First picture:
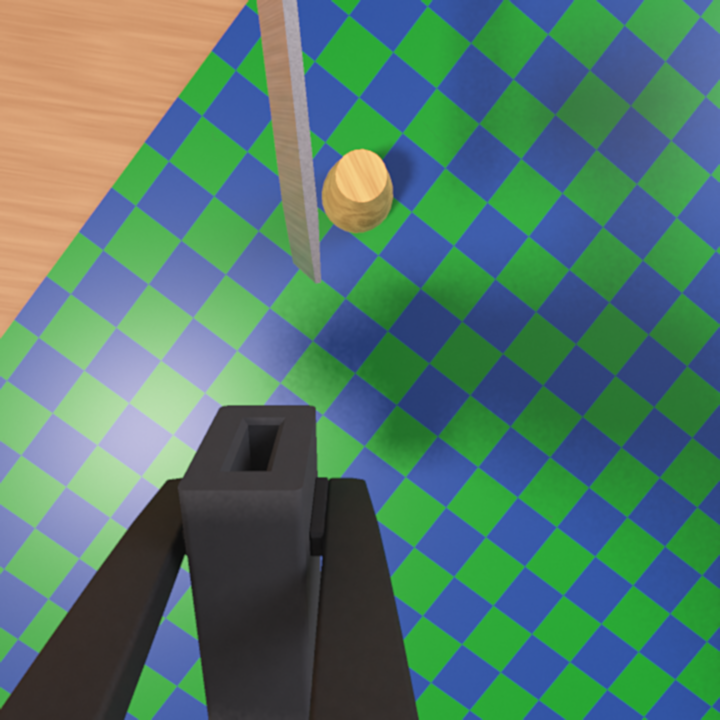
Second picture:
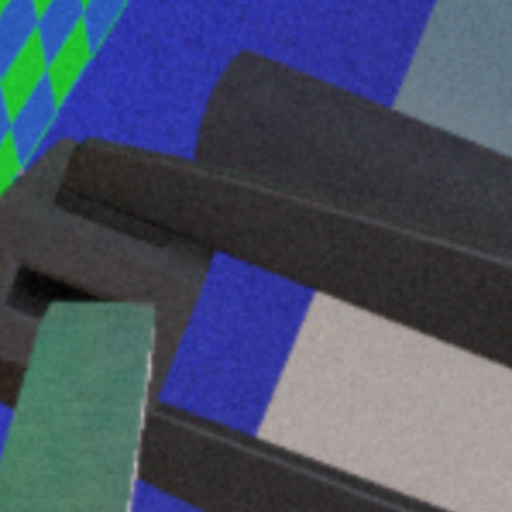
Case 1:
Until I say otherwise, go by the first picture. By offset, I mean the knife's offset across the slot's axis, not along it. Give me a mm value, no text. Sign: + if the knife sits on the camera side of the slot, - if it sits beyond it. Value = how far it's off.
5.4
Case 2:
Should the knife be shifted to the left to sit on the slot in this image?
Yes
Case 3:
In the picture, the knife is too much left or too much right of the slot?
Too much right
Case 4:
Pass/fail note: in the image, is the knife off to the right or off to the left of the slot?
Off to the right
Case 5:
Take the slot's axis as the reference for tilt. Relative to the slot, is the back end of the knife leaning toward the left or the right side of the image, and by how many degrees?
Toward the left side, 5 degrees
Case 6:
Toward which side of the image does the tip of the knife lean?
Right
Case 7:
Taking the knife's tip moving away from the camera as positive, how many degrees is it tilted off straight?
4°
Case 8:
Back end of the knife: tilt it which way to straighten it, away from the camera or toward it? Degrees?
Away from the camera, 4°
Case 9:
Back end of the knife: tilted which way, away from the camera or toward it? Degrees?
Toward the camera, 4°
